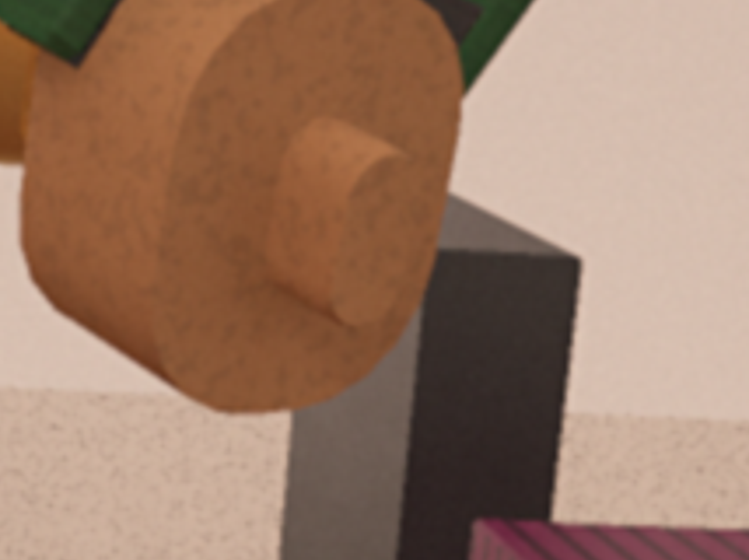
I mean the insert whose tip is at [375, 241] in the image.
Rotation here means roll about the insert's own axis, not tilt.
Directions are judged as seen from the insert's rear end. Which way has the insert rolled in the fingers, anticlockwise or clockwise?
clockwise

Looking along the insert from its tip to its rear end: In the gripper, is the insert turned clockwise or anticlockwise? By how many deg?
32° anticlockwise

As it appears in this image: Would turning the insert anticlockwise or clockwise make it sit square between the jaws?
clockwise

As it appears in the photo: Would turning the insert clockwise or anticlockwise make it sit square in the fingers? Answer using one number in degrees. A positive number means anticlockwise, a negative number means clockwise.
-32
